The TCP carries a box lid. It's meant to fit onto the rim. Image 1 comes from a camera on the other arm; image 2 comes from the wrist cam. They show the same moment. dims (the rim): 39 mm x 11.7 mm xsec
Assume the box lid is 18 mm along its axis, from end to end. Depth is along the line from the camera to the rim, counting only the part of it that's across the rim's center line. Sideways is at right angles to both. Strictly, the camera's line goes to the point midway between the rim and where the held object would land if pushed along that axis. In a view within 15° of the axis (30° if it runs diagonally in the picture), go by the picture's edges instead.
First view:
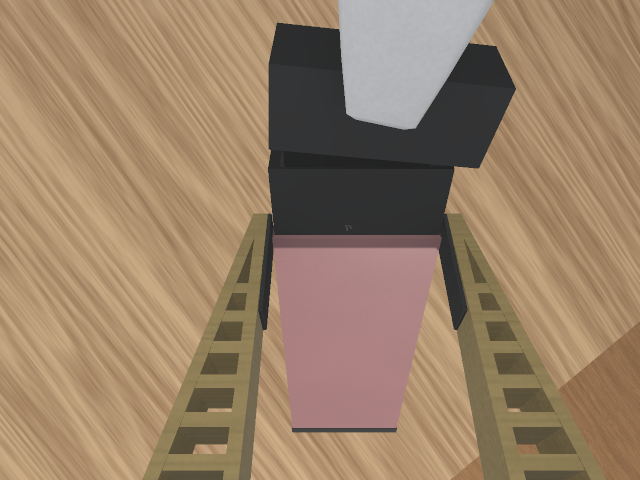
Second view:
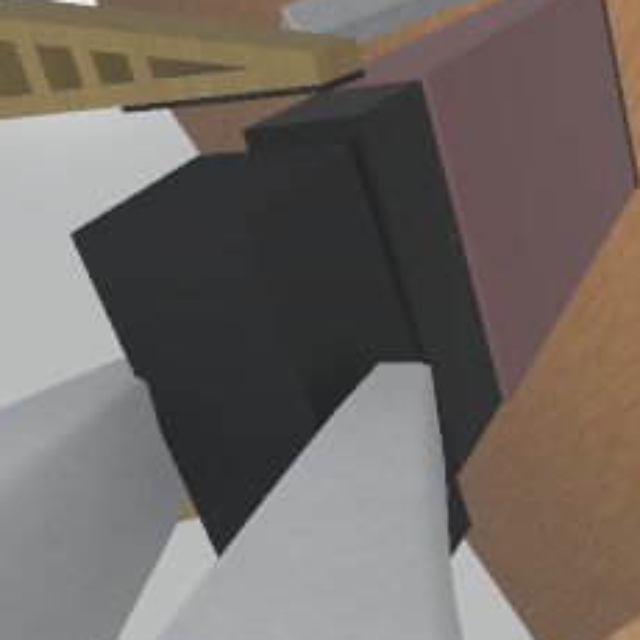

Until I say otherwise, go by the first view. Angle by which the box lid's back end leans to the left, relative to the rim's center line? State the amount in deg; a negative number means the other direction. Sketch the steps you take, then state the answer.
Leading end at (373, 136)
10 mm back along its center line: (382, 94)
If it were straight, that would be at (376, 91)
The difference has a component of 5.6 px to the right
At about 5.14 px/mm, that's 5.6 / 5.14 = 1.1 mm
Its back end leans asin(1.1 / 10) = 6° that way, so its leading end points to the left
Final answer: -6

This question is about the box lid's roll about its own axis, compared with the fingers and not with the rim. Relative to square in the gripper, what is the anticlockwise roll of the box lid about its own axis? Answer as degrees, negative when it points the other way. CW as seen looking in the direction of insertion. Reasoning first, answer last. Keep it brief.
Across its leading end, its midline runs from (272, 127) to (471, 146)
Square in the fingers, that would run from (275, 117) to (473, 156)
So it's rolled about 10° anticlockwise
Final answer: 10

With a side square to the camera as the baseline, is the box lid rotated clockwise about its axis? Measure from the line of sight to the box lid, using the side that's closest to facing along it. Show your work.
Across its leading end, its midline runs from (272, 127) to (471, 146)
Square to the camera, that would run from (275, 117) to (473, 157)
So it's rolled about 10° anticlockwise
Final answer: no

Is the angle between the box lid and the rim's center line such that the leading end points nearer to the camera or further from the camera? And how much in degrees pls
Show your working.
If it were straight, the box lid would be seen about 61° from end-on
It's seen about 54° from end-on
Its back end leans 61 - 54 = 7° nearer to the camera, so its leading end points further from the camera
Final answer: further, 7°
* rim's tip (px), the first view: (359, 153)
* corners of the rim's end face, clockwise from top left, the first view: (272, 140), (443, 140), (454, 168), (267, 168)
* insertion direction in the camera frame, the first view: [0.00, 0.74, 0.68]
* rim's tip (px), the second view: (356, 312)
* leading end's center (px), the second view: (346, 352)
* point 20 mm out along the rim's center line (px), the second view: (272, 395)
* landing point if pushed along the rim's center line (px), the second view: (362, 336)
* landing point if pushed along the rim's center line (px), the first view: (371, 154)
